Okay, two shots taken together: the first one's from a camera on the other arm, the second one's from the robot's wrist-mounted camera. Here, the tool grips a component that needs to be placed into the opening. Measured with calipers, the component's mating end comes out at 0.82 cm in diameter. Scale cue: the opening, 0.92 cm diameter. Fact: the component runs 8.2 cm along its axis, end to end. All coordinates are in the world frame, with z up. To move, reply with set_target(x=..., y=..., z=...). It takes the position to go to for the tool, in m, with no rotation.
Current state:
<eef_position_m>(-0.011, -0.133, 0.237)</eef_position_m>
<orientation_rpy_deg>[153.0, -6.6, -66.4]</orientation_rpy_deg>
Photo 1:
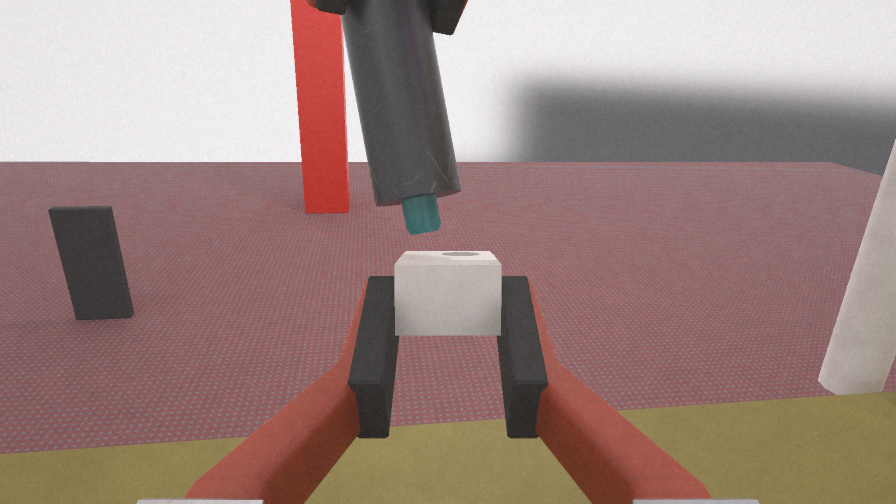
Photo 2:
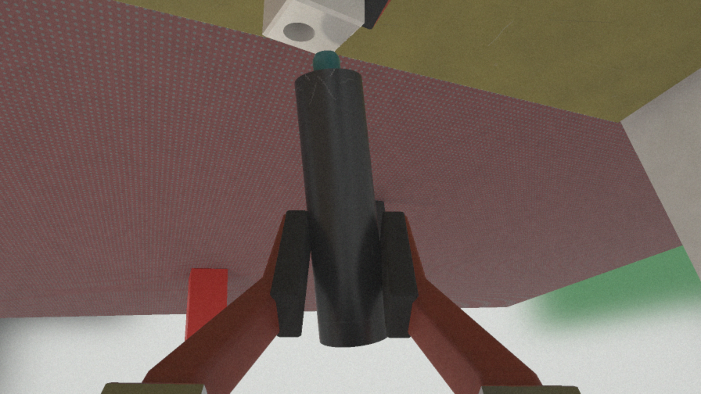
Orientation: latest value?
[153.0, -6.6, -66.4]
